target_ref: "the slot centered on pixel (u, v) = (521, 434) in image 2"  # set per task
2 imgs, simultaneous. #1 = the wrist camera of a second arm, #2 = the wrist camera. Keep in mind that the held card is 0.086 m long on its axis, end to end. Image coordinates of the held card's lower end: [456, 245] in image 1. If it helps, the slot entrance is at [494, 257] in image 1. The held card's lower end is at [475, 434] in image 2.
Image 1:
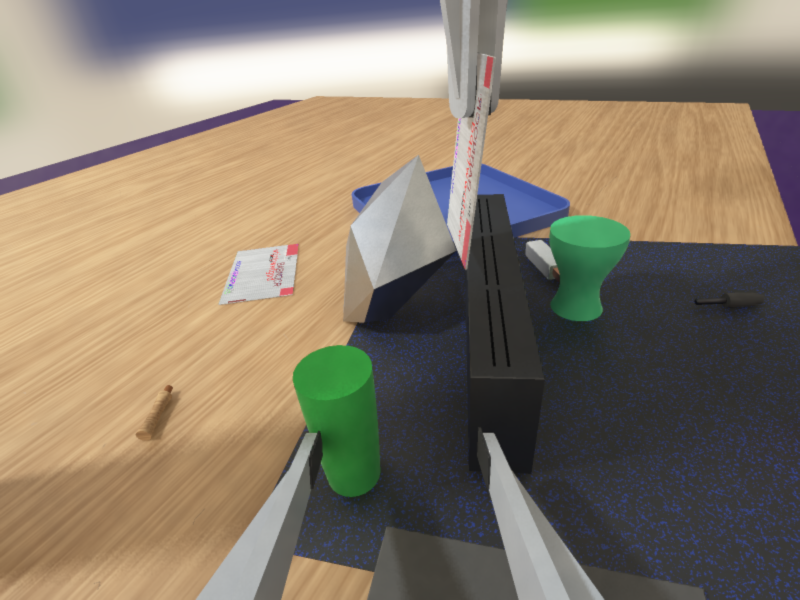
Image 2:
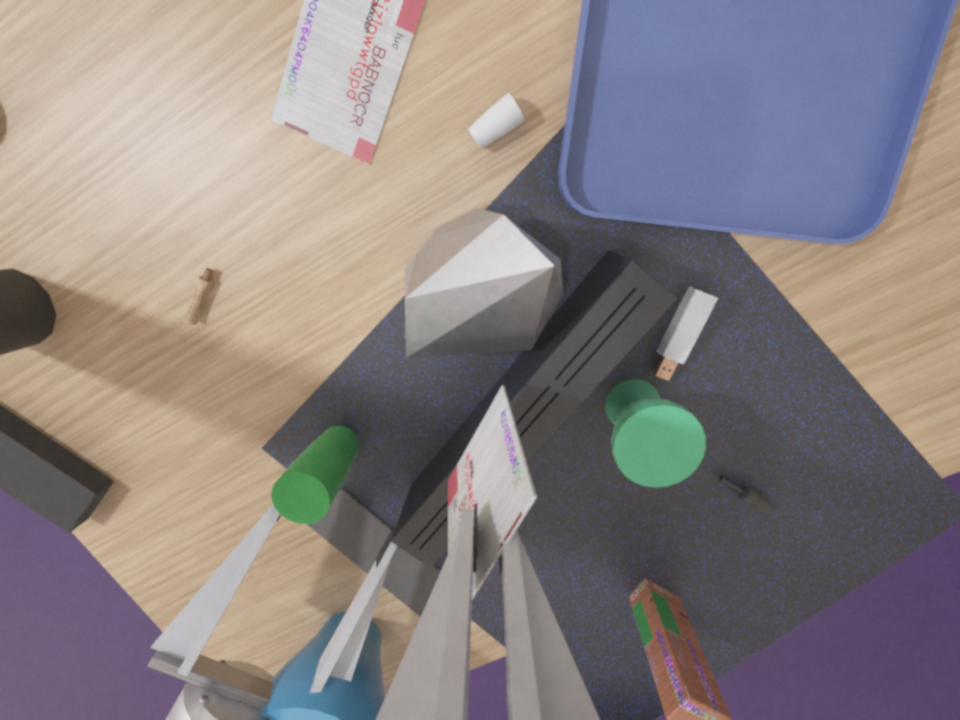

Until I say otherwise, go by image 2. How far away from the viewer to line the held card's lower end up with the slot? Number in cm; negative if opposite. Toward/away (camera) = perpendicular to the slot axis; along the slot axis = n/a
+0.46
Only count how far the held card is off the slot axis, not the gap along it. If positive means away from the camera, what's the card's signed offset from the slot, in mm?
-4.6 mm
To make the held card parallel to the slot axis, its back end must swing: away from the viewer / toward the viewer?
Toward
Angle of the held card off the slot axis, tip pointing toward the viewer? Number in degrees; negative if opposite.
+2
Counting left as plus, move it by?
-21.8 mm
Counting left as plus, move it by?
-21.8 mm
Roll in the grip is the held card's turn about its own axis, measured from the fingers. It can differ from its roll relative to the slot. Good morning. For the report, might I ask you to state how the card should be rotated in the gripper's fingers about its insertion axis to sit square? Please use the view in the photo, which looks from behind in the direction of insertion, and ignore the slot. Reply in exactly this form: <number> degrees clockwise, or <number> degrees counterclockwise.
28 degrees counterclockwise
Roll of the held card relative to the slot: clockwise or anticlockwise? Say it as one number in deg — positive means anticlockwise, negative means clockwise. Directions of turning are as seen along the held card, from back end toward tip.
+10
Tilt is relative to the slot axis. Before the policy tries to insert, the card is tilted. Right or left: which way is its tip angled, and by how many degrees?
Left, 7 degrees
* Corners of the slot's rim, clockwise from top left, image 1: [490, 236], [492, 236], [499, 283], [496, 283]
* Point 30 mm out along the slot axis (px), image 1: [497, 204]
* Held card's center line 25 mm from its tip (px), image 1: [461, 197]
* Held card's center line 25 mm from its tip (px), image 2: [478, 462]
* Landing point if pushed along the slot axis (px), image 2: [477, 423]
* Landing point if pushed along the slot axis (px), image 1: [456, 266]
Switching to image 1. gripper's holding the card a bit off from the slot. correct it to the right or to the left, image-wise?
to the right
